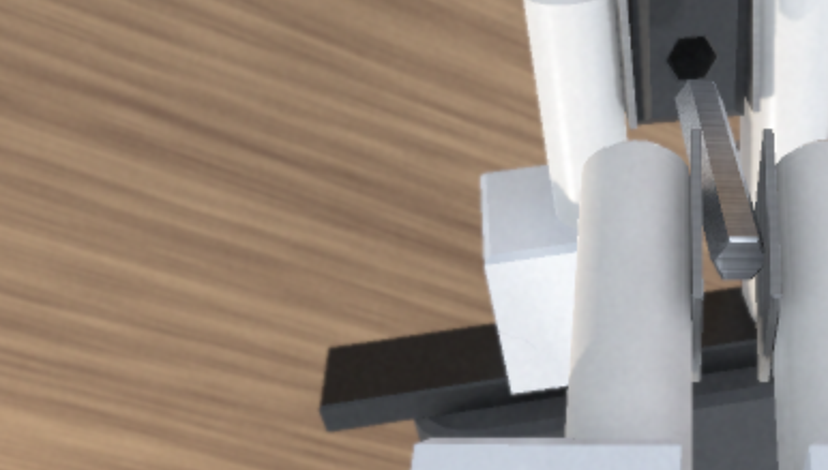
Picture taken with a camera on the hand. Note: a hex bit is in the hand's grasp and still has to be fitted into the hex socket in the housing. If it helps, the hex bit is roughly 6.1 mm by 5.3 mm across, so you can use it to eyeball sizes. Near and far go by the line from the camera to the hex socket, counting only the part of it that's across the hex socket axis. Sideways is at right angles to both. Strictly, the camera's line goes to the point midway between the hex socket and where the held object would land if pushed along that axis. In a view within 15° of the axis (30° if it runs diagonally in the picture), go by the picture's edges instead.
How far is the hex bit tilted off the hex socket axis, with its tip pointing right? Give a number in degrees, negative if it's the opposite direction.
4.0
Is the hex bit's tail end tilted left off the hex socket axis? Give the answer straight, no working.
Yes
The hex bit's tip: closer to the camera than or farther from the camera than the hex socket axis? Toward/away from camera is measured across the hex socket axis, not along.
Farther
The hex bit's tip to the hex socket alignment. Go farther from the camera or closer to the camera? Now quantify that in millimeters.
Closer, 2.4 mm
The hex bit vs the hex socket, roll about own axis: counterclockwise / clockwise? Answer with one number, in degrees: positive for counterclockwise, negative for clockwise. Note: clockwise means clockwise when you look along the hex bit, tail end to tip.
-5.9
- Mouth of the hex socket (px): (692, 60)
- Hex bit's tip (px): (698, 97)
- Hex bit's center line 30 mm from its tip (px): (732, 229)
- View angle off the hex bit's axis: 27.6°
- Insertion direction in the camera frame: [-0.16, -0.63, 0.76]
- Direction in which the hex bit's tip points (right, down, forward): [-0.09, -0.64, 0.77]
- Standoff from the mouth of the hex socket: 5.3 mm
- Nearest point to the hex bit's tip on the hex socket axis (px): (700, 77)
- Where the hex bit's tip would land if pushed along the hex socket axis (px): (690, 79)
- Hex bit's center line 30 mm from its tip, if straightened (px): (753, 227)
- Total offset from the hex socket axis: 2.7 mm
